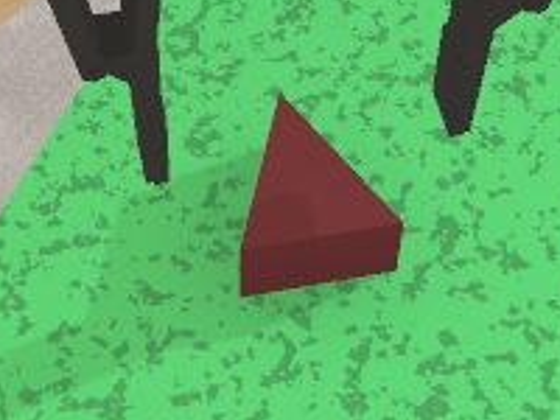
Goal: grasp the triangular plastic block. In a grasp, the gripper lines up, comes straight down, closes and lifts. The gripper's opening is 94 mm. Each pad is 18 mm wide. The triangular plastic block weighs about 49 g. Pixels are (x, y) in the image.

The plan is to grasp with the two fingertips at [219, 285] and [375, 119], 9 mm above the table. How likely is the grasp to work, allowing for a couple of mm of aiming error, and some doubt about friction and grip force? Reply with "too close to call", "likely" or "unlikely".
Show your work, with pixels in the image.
Way in: clear.
The fingers overlap it by 20 mm from their tips.
Width at the pads: 58 mm
Once gripped, the pads press on it about 10° from head-on.
Weight: about 49 g
Center of mass: [305, 211], 9 mm horizontally from the middle of where it's gripped
The pads can hold that.
Answer: likely
